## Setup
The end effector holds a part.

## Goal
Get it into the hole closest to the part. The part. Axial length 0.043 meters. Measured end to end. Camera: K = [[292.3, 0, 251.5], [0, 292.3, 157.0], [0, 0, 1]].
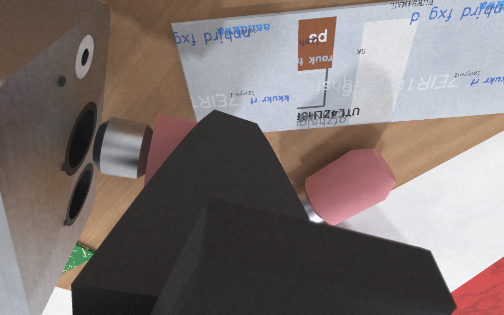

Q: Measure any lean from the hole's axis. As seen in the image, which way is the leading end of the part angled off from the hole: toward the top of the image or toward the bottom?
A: bottom
